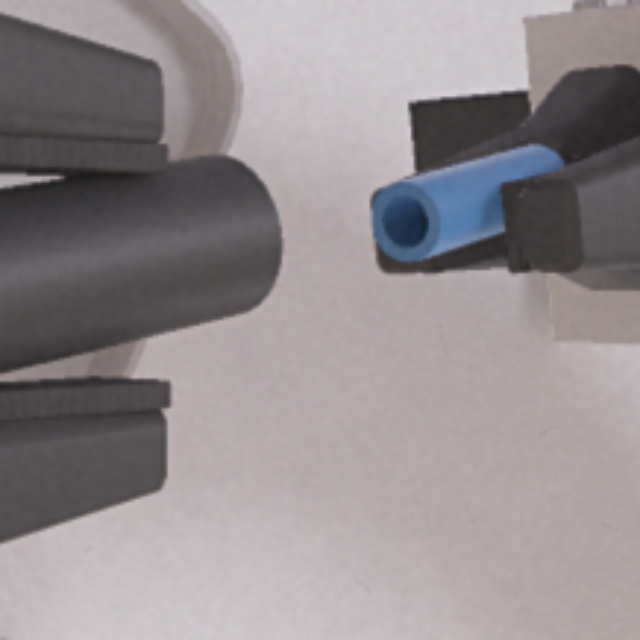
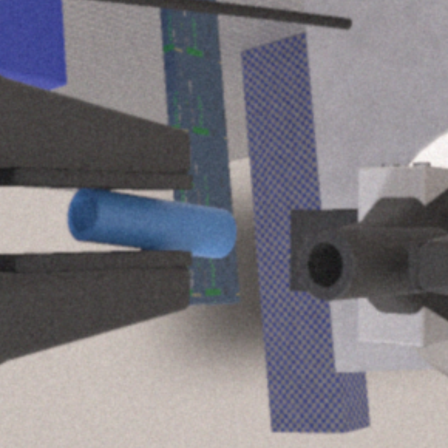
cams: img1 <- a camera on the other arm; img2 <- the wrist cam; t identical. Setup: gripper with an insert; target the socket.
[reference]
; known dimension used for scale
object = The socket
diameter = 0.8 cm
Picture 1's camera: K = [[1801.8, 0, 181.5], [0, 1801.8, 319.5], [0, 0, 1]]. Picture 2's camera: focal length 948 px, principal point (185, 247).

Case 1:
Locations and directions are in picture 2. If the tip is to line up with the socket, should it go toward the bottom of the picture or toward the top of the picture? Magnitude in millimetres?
down, 5.7 mm

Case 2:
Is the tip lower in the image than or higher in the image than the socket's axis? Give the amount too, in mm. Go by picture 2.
higher, 5.7 mm

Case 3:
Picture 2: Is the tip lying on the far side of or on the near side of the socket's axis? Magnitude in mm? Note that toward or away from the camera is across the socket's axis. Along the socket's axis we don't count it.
near side, 3.2 mm

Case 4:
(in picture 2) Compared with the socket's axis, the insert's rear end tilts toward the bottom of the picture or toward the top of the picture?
up

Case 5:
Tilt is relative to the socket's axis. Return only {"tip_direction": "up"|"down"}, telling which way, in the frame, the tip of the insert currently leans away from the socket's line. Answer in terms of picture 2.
{"tip_direction": "down"}

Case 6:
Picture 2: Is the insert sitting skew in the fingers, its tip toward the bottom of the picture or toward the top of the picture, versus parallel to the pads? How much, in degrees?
down, 6 degrees

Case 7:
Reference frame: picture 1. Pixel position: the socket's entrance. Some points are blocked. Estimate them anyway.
(226, 234)

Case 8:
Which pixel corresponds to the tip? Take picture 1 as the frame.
(405, 221)

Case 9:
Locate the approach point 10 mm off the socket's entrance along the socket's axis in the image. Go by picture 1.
(309, 217)

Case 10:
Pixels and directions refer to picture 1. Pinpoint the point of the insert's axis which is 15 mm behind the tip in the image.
(485, 197)

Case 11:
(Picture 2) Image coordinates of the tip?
(219, 233)

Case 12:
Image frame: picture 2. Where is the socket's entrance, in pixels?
(325, 264)

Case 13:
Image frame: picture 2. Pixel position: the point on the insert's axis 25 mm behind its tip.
(86, 214)

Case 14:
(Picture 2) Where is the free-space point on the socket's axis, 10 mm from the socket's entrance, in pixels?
(288, 266)

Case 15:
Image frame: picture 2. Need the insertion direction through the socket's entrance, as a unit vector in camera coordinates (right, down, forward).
[0.73, -0.02, 0.68]

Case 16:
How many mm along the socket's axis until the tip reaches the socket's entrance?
29.5 mm

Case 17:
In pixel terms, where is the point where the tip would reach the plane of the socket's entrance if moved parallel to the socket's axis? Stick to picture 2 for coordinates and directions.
(338, 232)

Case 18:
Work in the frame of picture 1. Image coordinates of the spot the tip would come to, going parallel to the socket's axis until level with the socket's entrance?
(179, 271)
